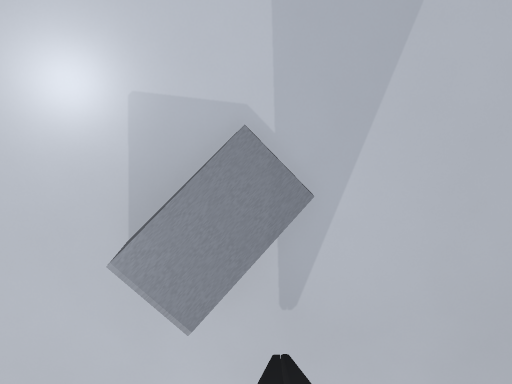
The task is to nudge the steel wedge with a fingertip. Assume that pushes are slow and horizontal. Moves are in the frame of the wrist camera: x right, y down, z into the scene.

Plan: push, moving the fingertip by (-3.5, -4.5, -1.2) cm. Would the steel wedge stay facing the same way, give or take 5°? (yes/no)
no

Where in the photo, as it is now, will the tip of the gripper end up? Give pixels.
(185, 251)

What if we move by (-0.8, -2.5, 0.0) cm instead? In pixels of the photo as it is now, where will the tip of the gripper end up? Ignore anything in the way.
(259, 296)
